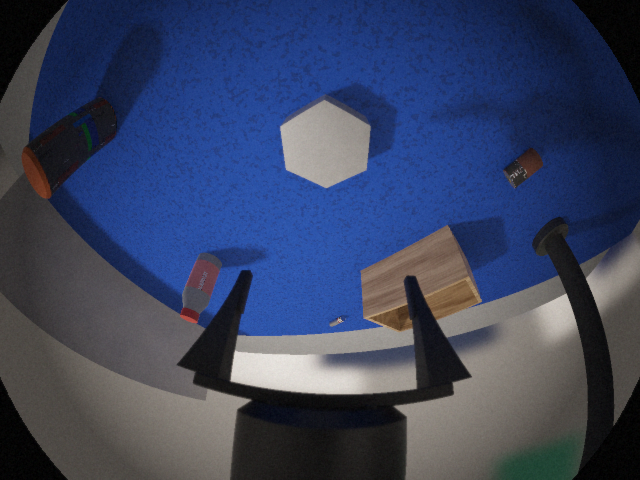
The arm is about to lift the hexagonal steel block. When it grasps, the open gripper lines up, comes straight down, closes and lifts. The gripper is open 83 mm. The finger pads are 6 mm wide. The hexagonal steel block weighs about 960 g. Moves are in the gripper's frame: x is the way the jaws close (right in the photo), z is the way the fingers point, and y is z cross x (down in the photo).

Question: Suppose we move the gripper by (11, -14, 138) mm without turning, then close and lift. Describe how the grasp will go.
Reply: A finger hits the hexagonal steel block on the way in.

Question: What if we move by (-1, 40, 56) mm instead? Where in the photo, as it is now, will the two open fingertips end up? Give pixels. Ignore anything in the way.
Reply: (278, 243) and (377, 247)

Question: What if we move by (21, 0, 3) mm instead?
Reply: (290, 269) and (436, 272)

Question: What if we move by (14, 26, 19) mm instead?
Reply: (288, 272) and (408, 275)

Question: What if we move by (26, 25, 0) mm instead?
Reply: (302, 297) and (429, 297)
